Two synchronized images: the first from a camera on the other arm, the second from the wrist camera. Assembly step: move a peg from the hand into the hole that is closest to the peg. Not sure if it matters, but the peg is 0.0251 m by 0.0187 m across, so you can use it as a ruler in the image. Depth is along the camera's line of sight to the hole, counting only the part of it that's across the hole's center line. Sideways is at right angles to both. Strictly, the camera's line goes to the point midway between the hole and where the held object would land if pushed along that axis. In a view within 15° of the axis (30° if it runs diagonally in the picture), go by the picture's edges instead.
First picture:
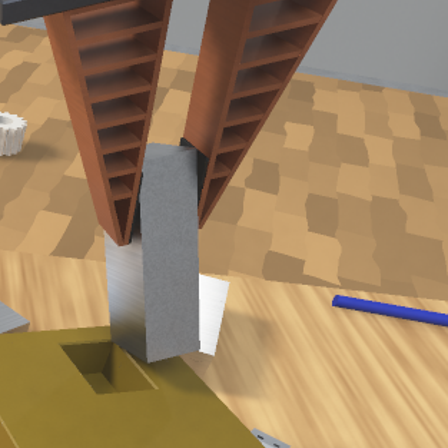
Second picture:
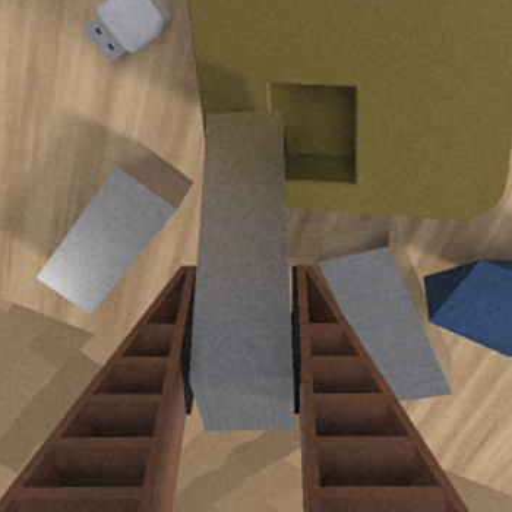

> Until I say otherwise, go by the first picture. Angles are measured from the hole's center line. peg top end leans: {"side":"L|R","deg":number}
{"side":"L","deg":22}
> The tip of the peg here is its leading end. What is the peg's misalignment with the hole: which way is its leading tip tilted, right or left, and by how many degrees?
Right, 22 degrees
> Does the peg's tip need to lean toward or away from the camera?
It needs to lean away from the camera.
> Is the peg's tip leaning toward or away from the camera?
It's leaning toward the camera.
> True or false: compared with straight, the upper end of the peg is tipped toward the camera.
False
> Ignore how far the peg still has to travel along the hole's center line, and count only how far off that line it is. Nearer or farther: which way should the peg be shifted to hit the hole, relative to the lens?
Nearer
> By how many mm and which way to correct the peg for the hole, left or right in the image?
12 mm left
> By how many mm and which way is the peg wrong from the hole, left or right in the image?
12 mm right
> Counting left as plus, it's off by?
-12 mm
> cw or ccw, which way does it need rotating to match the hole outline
ccw
